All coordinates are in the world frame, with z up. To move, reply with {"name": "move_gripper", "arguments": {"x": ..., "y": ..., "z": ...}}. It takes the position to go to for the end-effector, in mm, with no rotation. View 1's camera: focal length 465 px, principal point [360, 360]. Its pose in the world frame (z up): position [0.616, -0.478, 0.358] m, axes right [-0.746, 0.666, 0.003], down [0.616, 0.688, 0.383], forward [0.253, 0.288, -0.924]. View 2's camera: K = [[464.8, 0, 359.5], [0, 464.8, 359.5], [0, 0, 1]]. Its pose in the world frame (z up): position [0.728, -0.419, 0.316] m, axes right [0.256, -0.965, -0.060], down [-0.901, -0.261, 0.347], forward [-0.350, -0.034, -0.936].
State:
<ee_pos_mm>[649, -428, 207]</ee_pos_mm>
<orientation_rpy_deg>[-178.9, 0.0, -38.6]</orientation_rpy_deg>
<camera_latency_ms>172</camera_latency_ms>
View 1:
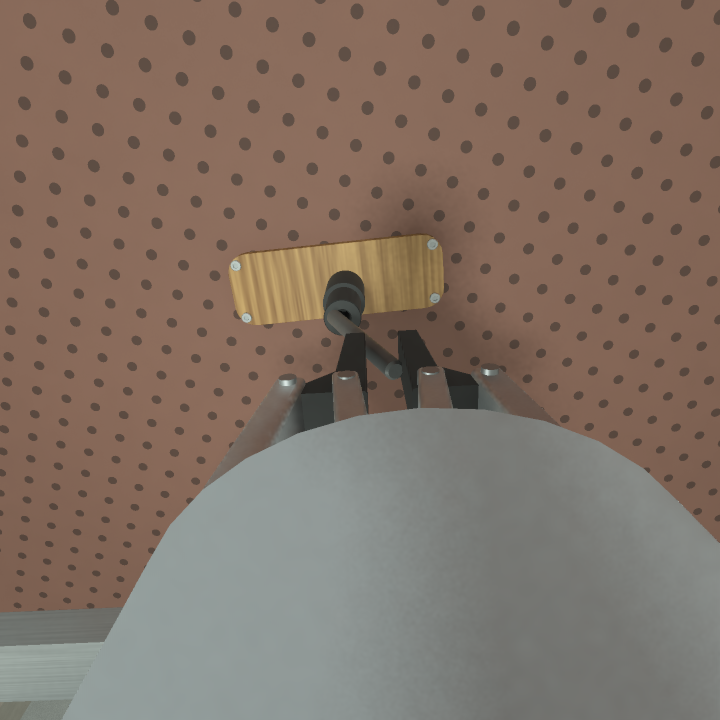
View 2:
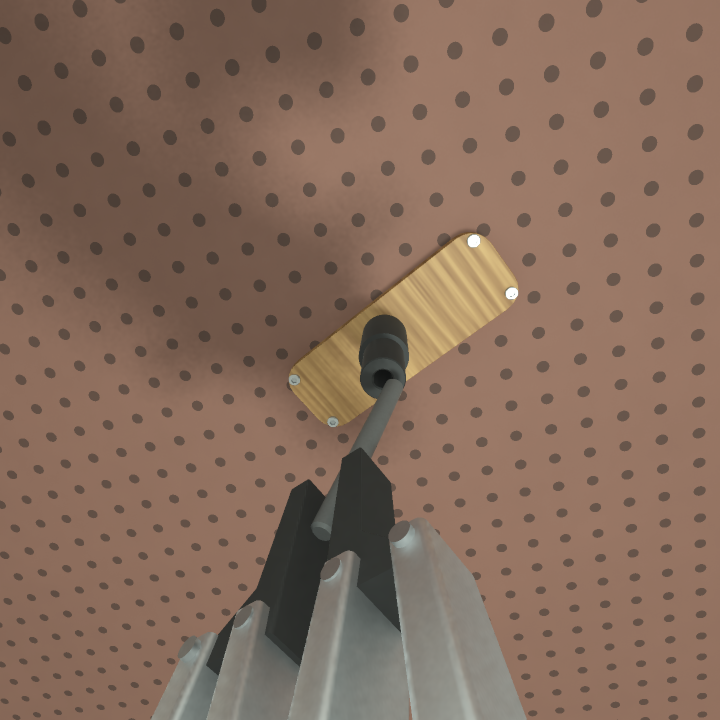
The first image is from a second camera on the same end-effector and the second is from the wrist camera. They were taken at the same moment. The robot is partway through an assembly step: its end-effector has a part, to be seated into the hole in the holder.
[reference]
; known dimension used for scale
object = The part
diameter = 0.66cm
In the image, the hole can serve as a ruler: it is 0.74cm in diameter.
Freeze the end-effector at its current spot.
{"name": "move_gripper", "arguments": {"x": 649, "y": -428, "z": 207}}
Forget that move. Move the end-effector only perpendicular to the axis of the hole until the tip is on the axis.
{"name": "move_gripper", "arguments": {"x": 648, "y": -424, "z": 207}}
